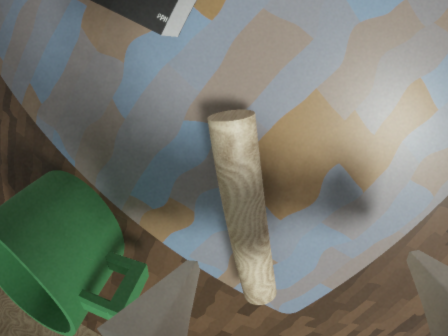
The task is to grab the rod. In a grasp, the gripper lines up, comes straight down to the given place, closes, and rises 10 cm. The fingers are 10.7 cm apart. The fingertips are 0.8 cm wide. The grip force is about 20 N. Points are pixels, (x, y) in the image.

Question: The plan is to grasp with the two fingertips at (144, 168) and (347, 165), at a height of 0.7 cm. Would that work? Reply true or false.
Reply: true
